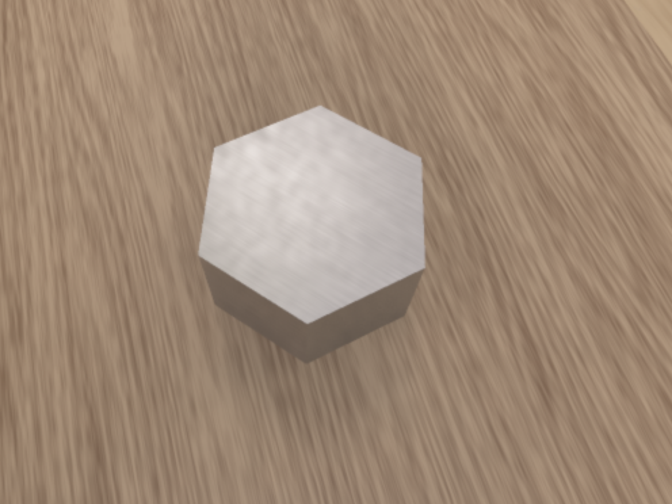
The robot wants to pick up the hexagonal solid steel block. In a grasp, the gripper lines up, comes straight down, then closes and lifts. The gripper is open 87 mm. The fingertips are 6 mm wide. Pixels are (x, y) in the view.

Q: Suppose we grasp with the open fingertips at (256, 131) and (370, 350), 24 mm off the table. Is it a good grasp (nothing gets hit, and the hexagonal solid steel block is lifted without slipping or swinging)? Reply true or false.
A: true
